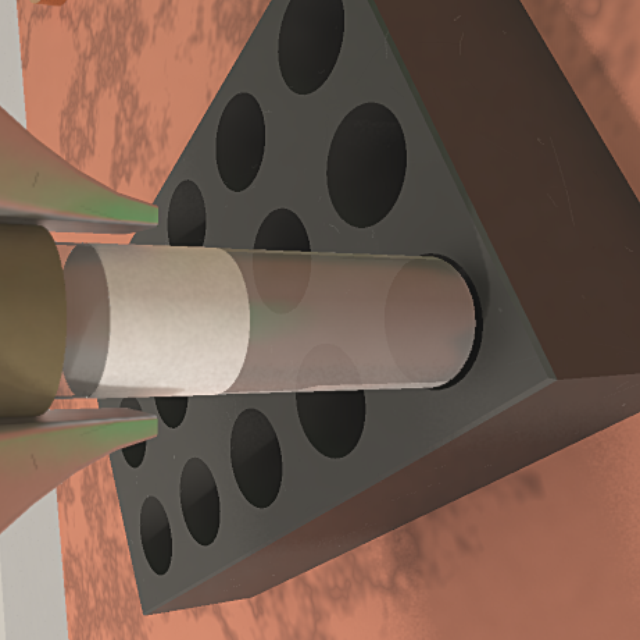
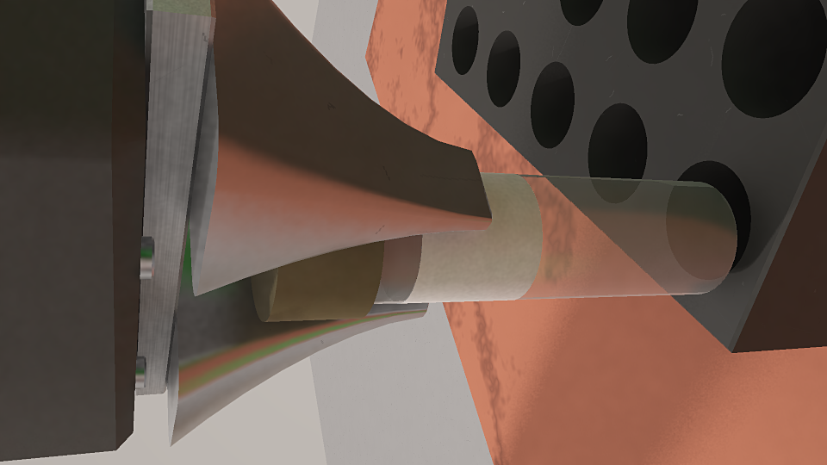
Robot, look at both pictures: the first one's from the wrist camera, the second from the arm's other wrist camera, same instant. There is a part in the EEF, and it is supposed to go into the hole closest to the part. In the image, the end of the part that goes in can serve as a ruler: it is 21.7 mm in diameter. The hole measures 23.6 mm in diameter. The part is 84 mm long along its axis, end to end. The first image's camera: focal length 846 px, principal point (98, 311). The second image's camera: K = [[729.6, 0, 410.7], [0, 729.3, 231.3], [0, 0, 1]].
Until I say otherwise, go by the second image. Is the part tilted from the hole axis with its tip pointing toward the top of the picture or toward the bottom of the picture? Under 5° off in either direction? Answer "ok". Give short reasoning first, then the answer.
Tip at (697, 238)
50 mm back along its center line: (463, 236)
If it were straight, that would be at (458, 239)
The difference has a component of 2.9 px toward the top of the picture
At about 5.9 px/mm, that's 2.9 / 5.9 = 0.5 mm
Its back end leans asin(0.5 / 50) = 1° that way, so its tip points toward the bottom of the picture
Answer: ok

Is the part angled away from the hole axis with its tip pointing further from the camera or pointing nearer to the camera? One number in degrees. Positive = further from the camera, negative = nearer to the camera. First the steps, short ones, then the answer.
If it were straight, the part would be seen about 49° from end-on
It's seen about 47° from end-on
Its back end leans 49 - 47 = 2° nearer to the camera, so its tip points further from the camera
Answer: 2

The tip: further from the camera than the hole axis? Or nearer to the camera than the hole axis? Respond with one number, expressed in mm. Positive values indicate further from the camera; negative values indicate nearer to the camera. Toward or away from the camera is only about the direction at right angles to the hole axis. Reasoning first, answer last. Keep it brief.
The second image: tip at (697, 238), hole at (705, 220)
The first image: tip at (429, 322), hole at (430, 321)
Let g be the gap along the axis, d the offset away from the second image's camera, and s the offset downward in the second image
s ≈ 3.4 mm
In the second image it looks 1.4 mm out along the axis: 0.75 g + 0.66 d - 0.01 s = 1.4
In the first image it looks 0.0 mm across the axis (down is positive): 0.82 d + 0.57 s = 0.0
Solving: g = 4.0 mm, d = -2.4 mm
Answer: -2.4
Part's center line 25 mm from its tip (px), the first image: (302, 321)
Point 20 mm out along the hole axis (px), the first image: (333, 325)
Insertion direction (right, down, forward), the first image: [0.93, -0.03, 0.35]
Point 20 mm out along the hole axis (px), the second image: (619, 220)
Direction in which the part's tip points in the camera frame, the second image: [0.93, 0.01, 0.37]
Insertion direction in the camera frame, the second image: [0.94, 0.00, 0.33]
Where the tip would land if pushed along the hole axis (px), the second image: (713, 237)
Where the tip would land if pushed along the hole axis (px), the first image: (447, 321)
